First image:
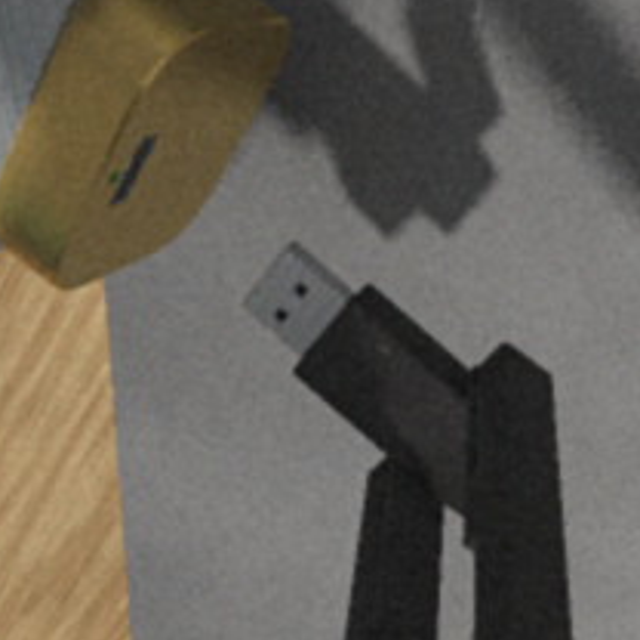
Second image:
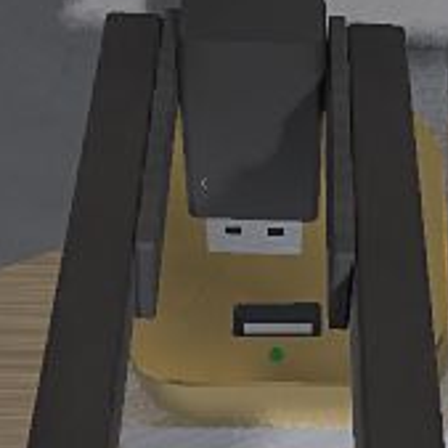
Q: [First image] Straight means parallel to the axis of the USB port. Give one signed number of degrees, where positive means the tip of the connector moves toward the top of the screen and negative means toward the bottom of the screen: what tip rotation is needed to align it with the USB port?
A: -3

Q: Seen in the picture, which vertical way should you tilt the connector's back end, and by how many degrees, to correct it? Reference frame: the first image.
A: Up, 3°

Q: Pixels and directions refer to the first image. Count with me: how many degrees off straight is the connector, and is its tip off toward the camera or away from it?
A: 6 degrees, toward the camera.

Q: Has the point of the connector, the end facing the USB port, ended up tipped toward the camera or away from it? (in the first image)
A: Toward the camera

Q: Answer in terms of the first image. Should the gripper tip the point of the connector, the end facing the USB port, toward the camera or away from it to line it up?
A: Away from it
